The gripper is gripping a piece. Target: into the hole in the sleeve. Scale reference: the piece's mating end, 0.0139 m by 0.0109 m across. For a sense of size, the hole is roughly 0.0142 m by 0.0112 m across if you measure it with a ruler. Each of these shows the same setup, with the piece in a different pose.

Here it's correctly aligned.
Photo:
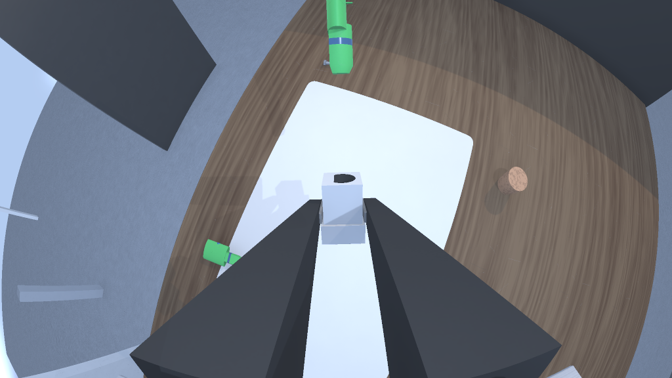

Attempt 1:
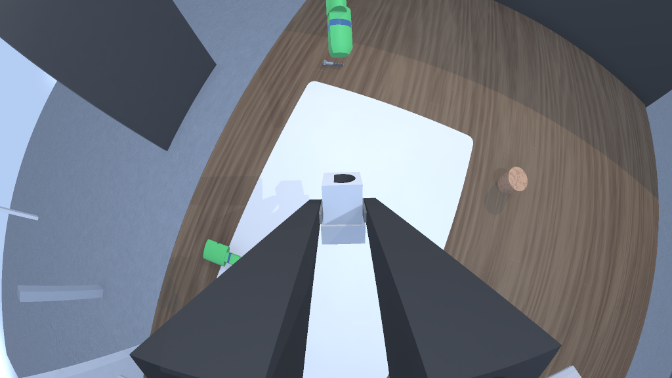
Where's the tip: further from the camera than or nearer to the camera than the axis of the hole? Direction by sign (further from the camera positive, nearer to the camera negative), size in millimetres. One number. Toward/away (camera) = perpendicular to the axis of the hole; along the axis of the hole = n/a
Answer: 0.1

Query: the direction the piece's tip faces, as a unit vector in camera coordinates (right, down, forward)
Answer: [0.04, 0.96, 0.27]

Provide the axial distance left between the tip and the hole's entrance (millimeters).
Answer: 62.0
